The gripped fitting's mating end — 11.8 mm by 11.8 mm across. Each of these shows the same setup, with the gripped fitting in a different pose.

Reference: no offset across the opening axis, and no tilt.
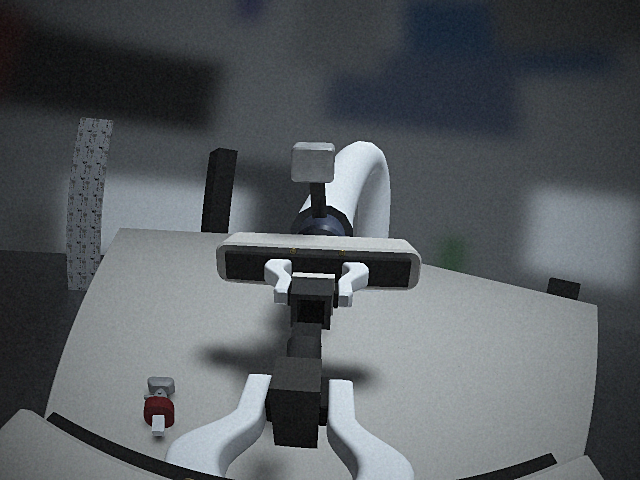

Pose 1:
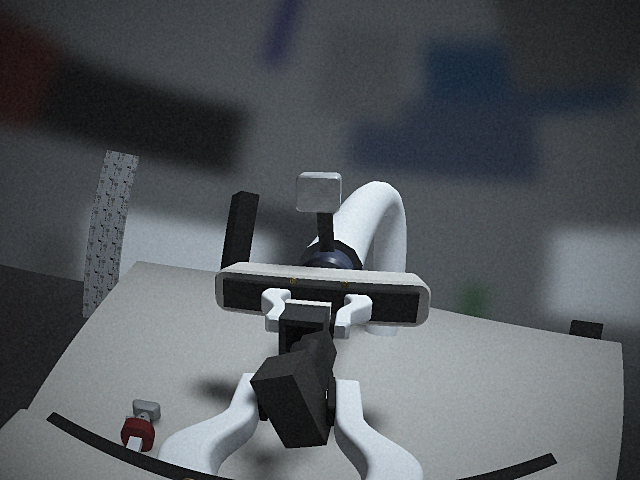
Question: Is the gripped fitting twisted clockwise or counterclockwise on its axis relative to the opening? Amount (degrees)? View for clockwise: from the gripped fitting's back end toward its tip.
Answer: Counterclockwise, 22°
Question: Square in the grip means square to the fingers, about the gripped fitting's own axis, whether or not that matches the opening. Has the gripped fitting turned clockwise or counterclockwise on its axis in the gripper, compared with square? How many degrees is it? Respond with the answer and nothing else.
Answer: Counterclockwise, 22°
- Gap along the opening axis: 1.7 mm
